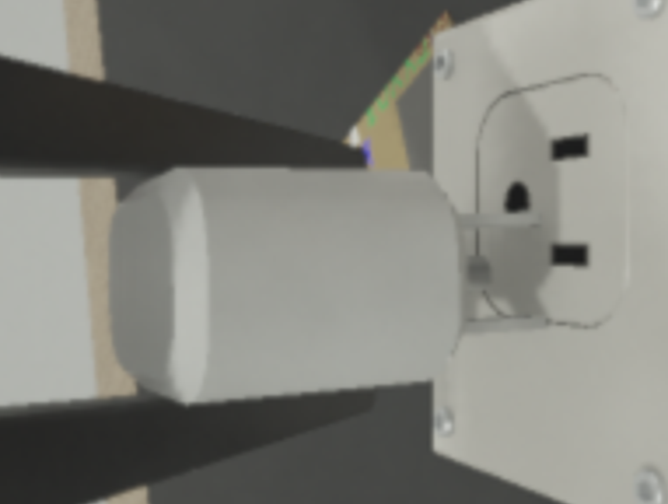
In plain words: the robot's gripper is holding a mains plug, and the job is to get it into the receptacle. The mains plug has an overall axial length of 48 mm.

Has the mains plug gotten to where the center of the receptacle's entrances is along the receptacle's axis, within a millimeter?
yes
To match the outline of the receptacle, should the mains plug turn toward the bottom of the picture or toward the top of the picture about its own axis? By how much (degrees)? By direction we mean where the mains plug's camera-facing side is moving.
3° down
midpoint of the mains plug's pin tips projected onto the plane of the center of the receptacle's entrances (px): (510, 271)
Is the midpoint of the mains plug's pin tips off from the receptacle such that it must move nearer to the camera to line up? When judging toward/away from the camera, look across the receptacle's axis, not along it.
yes
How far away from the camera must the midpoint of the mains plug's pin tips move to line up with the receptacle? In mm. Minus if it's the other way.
-7.4
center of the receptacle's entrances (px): (544, 202)
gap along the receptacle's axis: 0.3 mm
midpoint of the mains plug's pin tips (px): (508, 271)
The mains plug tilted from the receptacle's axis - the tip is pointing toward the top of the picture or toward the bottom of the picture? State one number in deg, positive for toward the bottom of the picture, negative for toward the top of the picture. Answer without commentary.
-1
